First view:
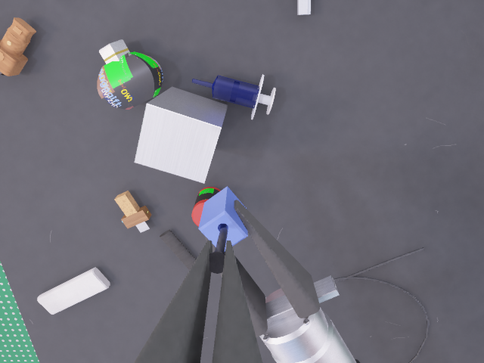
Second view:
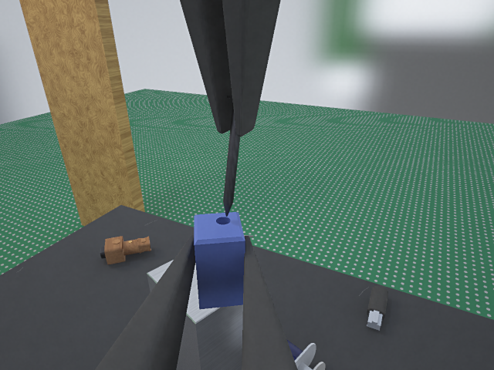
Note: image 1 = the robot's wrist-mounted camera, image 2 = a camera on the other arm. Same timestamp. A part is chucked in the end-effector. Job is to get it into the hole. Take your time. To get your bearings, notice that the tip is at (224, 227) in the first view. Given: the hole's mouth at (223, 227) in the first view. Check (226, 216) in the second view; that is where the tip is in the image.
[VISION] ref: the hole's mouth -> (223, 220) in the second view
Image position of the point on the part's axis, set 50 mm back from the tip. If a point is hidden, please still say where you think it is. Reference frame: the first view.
(218, 257)
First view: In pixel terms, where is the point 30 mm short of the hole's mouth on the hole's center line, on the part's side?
(220, 254)
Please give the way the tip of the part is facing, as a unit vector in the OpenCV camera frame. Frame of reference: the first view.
[0.01, -0.16, 0.99]
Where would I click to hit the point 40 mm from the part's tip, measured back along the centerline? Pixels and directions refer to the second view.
(235, 135)
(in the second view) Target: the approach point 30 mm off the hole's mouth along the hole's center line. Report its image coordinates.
(221, 164)
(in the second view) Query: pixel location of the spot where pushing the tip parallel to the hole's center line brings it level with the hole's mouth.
(226, 220)
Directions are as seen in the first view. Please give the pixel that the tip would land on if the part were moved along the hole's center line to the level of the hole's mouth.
(224, 226)
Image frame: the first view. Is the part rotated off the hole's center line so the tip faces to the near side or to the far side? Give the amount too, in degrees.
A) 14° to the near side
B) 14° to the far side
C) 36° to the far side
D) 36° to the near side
B
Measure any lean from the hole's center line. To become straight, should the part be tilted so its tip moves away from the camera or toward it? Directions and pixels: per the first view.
It should be tilted so its tip moves toward the camera.
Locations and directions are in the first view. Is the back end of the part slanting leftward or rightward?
It slants leftward.
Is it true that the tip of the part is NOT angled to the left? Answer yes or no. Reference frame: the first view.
yes
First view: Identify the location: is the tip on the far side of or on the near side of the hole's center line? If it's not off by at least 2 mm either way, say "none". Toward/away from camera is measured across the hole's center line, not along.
none
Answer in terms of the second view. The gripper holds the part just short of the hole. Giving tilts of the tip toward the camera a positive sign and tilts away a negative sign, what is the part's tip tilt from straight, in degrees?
+12°
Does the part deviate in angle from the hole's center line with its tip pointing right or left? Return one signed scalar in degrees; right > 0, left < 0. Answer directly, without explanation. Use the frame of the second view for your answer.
-7
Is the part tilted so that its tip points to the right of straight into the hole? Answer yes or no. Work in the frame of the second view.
no
